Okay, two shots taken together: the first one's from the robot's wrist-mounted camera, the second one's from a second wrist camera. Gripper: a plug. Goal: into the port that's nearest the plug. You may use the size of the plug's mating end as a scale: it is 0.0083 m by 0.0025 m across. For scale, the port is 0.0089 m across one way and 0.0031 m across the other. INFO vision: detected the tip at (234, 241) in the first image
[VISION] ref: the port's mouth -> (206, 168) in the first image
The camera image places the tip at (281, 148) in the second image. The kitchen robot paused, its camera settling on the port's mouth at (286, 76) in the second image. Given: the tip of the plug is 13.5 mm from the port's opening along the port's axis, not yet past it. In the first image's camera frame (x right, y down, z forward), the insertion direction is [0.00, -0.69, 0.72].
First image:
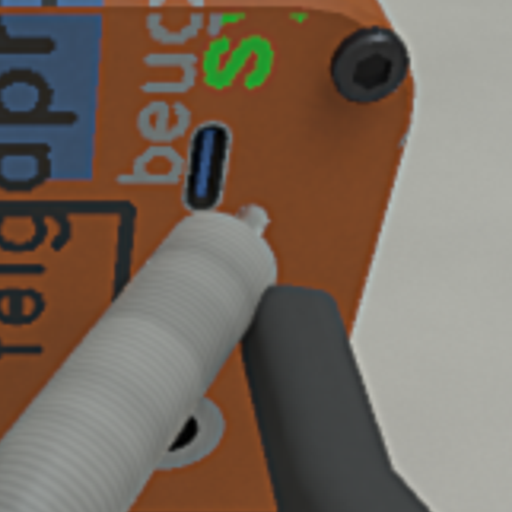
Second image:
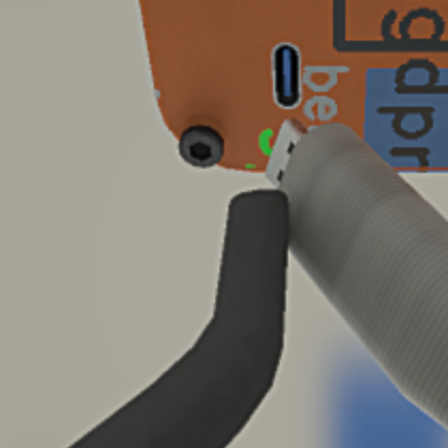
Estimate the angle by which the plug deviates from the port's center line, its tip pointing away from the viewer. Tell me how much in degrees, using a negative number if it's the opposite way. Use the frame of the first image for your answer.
+11

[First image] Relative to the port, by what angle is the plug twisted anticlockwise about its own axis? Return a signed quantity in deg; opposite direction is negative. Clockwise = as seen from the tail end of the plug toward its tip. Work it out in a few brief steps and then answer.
Across its tip, its midline runs from (222, 232) to (247, 250)
Matched to the port, that would run from (219, 236) to (249, 246)
So it's rolled about 23° clockwise
Answer: -23

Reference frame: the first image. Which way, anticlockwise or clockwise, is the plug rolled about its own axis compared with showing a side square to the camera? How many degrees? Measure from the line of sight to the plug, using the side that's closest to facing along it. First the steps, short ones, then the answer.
Across its tip, its midline runs from (222, 232) to (247, 250)
Square to the camera, that would run from (221, 232) to (247, 250)
So it's rolled about 2° clockwise
Answer: clockwise, 2°

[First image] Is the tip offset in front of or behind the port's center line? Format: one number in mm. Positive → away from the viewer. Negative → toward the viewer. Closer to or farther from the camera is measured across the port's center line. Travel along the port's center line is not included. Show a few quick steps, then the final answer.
The first image: tip at (234, 241), port at (206, 168)
The second image: tip at (281, 148), port at (286, 76)
Let g be the gap along the axis, d the offset away from the first image's camera, and s the offset to the right in the first image
s ≈ 0.8 mm
In the first image it looks 6.1 mm out along the axis: 0.55 g + 0.83 d - 0.01 s = 6.1
In the second image it looks 8.2 mm out along the axis: 0.5 g - 0.79 d + 0.36 s = 8.2
Solving: g = 13.4 mm, d = -1.5 mm
Answer: -1.5

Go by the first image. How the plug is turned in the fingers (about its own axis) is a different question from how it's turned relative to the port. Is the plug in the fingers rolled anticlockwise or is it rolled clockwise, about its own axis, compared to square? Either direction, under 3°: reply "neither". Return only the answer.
clockwise

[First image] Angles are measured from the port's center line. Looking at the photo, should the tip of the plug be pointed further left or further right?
It should be pointed further left.

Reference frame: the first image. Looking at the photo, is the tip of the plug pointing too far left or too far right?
It's pointing too far right.
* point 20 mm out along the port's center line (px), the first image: (240, 309)
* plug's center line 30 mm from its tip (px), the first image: (59, 479)
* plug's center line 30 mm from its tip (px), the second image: (431, 313)
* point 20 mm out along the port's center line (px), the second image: (280, 169)
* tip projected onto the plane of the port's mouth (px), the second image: (285, 88)
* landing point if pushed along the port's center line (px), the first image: (211, 151)
